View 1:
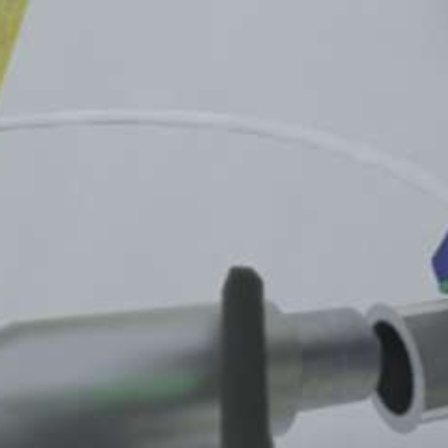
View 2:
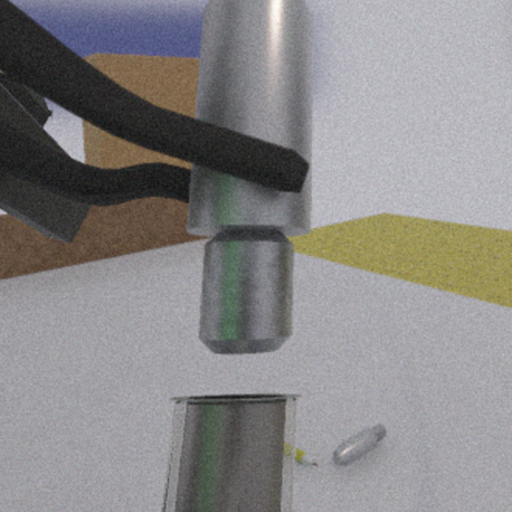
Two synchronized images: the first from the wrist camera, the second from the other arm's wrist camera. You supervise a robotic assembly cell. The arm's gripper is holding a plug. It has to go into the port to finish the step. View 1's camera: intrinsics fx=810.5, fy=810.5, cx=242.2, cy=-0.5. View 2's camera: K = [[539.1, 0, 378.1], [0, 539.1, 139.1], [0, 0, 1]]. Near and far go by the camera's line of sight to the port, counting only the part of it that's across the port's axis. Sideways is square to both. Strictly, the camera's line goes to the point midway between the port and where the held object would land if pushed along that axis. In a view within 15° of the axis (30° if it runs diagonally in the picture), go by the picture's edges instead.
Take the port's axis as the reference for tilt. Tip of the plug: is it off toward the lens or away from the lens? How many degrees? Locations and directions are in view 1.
Away from the lens, 7°
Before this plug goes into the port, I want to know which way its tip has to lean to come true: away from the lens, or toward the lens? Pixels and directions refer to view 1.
Toward the lens
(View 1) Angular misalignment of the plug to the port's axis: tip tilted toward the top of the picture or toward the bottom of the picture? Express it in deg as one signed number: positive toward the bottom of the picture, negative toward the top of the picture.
1
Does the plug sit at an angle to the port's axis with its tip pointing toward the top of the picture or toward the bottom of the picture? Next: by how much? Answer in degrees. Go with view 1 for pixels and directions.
1° down
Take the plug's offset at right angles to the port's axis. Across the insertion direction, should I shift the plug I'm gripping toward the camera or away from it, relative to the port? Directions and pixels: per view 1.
I should shift it away from the camera.
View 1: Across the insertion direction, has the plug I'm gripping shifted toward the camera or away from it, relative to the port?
It has shifted toward the camera.
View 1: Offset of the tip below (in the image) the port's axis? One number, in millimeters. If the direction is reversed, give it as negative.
-2.3
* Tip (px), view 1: x=363, y=351
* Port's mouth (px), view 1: x=389, y=366
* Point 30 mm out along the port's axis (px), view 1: x=168, y=406
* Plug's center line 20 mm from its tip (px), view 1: x=220, y=372
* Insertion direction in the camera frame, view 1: [0.93, 0.01, 0.37]
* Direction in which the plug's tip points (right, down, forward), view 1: [0.89, 0.08, 0.46]
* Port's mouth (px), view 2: x=237, y=397
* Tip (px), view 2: x=245, y=350
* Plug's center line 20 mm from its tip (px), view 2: x=252, y=185
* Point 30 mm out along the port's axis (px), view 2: x=256, y=165
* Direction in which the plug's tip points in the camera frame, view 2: [0.02, 0.96, -0.27]
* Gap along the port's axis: 5.1 mm
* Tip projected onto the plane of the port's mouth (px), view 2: x=241, y=398
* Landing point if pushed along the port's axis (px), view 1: x=398, y=345
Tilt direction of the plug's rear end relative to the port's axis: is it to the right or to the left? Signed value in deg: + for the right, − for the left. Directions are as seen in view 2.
-2
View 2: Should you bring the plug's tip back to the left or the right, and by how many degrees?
The left, 2°
